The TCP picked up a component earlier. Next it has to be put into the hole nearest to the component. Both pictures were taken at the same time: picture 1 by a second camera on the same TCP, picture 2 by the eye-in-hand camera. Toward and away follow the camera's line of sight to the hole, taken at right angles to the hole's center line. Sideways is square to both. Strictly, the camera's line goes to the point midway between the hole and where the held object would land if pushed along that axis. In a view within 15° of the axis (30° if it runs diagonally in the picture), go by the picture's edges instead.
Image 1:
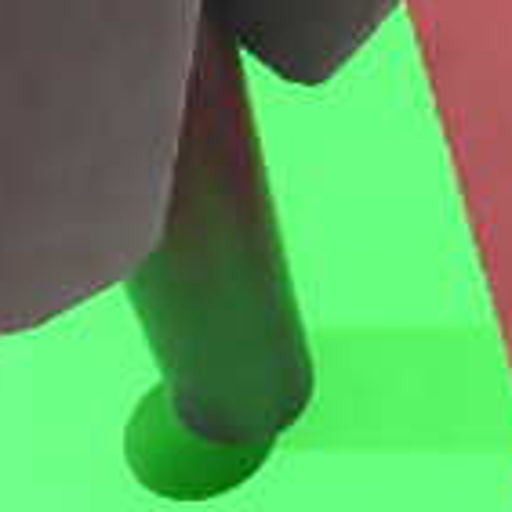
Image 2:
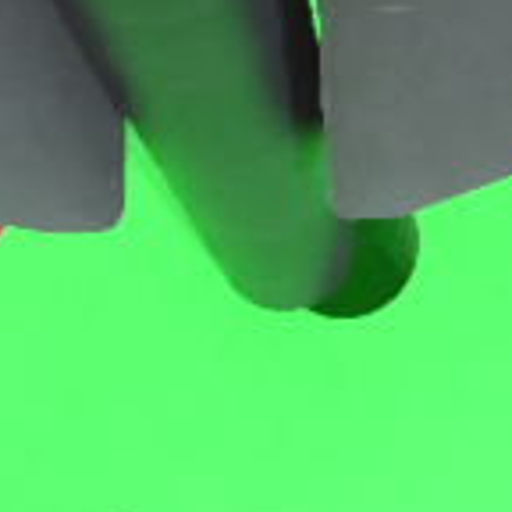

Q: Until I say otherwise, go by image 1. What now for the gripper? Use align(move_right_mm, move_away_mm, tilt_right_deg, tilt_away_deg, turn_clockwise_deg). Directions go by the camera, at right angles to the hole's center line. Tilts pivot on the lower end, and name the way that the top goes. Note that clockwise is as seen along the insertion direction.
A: align(-4.3, -1.7, -4, 1, 0)
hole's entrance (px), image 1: (200, 430)
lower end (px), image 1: (242, 384)
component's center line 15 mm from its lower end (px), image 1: (198, 248)
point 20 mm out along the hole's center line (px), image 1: (106, 254)
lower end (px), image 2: (284, 242)
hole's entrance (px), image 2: (343, 242)
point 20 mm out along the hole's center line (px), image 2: (341, 161)
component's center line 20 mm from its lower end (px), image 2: (248, 149)
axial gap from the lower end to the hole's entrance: 1 mm
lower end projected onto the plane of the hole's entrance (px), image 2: (284, 243)
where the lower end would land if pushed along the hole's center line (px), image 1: (244, 388)

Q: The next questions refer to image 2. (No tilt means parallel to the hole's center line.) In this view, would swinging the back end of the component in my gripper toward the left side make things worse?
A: Yes

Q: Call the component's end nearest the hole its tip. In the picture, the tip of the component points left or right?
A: right
